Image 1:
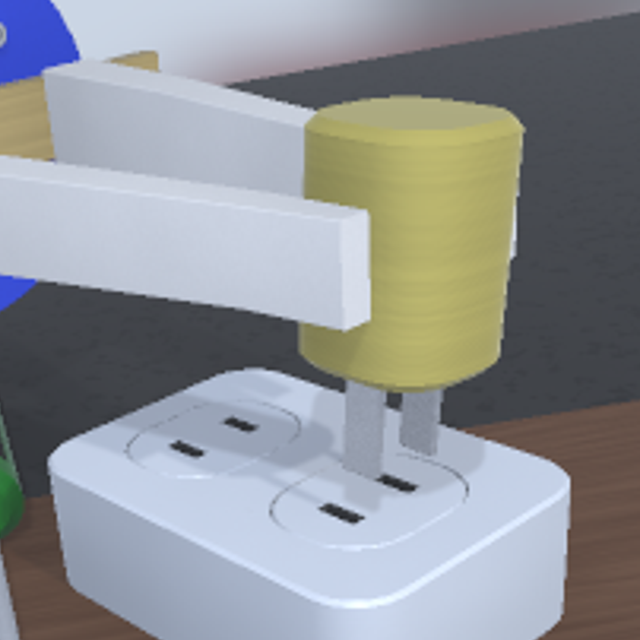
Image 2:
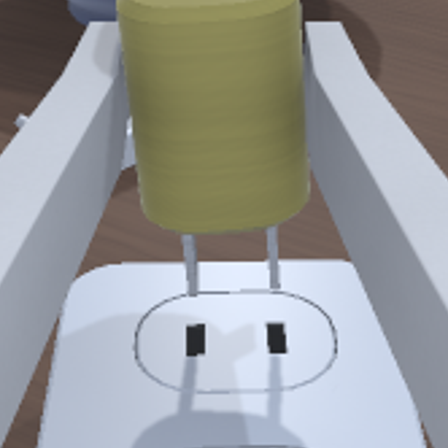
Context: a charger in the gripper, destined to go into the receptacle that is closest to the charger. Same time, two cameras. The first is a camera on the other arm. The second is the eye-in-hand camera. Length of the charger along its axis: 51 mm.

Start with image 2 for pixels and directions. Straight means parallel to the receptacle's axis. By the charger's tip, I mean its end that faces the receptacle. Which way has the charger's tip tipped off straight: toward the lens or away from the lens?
Toward the lens, by 2°.

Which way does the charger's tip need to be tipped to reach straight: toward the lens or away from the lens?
Away from the lens, by 2°.

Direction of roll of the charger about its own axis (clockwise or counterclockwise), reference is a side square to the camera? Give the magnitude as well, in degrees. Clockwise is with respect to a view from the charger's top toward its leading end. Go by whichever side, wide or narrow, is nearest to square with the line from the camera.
clockwise, 2°

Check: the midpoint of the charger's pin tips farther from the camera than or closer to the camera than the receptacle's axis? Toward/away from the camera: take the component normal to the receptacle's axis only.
farther

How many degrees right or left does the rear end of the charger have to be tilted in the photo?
4° right.

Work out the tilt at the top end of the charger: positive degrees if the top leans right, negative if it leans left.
-4°
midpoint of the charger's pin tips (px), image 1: [390, 462]
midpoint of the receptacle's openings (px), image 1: [369, 498]
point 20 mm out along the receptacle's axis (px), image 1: [365, 380]
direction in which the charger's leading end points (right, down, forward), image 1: [0.02, 0.88, 0.48]
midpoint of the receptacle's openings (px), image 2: [236, 338]
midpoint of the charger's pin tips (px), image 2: [234, 283]
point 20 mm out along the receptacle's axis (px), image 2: [236, 231]
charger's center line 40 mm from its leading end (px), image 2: [213, 48]
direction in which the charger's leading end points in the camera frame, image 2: [0.05, 0.90, 0.44]
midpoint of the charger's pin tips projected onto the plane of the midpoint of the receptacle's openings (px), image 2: [234, 322]
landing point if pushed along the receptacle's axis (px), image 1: [390, 505]

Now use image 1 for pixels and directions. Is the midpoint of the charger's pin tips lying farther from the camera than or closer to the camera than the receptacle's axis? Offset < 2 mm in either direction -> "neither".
closer

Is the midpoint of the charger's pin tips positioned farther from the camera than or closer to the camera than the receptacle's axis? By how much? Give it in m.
closer, 0.0027 m
